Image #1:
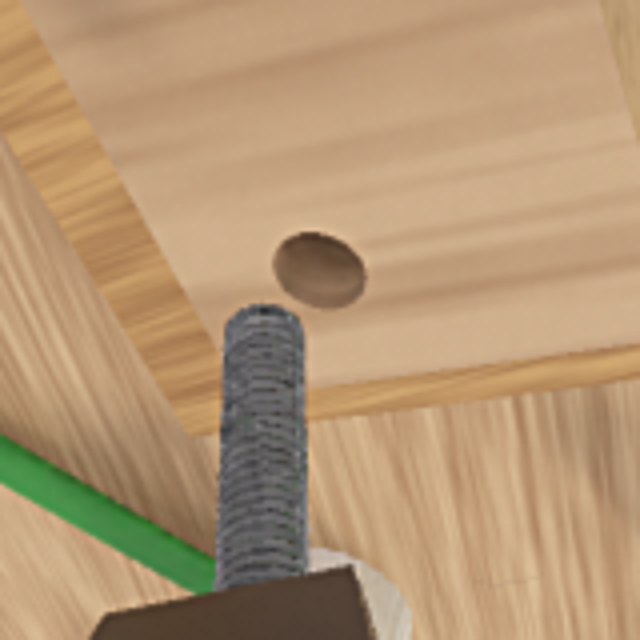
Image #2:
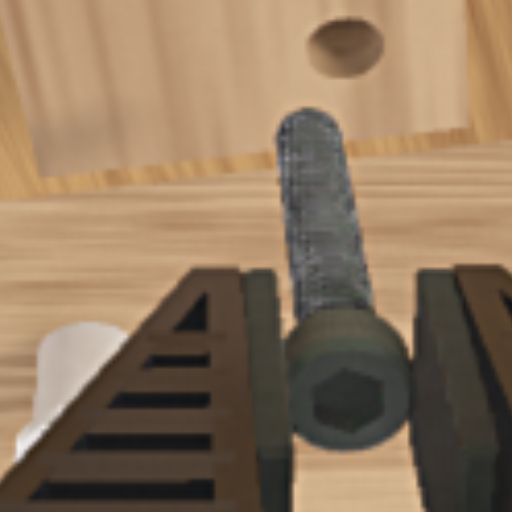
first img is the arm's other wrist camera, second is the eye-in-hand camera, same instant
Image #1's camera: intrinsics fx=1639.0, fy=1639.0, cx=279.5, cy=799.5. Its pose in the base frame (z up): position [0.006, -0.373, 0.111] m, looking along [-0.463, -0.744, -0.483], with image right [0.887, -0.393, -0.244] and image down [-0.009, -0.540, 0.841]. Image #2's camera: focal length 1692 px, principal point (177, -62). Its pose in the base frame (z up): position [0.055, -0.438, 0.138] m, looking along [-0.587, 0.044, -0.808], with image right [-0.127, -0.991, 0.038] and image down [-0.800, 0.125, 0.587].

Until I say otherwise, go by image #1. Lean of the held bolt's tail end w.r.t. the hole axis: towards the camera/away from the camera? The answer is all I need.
Towards

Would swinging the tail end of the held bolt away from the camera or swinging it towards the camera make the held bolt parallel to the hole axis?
Away

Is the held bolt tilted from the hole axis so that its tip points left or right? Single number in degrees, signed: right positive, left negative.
-12

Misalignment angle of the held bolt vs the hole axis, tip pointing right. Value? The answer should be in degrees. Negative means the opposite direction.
-12

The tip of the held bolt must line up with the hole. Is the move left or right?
Right

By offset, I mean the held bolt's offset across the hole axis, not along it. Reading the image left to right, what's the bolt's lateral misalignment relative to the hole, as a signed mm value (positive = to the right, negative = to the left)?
-2.3 mm

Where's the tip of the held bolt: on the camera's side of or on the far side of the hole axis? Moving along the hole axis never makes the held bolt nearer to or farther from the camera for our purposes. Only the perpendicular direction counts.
Camera's side

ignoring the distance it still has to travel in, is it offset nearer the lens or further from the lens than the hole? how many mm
nearer the lens, 4.0 mm

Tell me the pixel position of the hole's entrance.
(319, 271)

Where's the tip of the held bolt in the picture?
(264, 335)

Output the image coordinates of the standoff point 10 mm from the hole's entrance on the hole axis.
(287, 365)

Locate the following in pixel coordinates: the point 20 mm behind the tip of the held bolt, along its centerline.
(262, 536)

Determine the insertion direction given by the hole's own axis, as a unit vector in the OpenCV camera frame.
[0.24, -0.84, 0.48]

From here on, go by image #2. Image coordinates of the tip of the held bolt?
(308, 136)

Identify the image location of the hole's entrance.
(344, 48)

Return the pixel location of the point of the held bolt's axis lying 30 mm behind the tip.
(337, 331)

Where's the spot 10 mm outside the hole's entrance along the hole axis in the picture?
(357, 120)

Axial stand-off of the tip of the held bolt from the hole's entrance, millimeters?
11.9 mm

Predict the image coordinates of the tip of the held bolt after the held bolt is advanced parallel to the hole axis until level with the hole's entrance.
(295, 49)

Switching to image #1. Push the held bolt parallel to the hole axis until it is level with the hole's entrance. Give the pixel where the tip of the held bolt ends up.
(304, 222)

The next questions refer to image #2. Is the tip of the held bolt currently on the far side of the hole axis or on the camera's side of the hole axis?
Camera's side
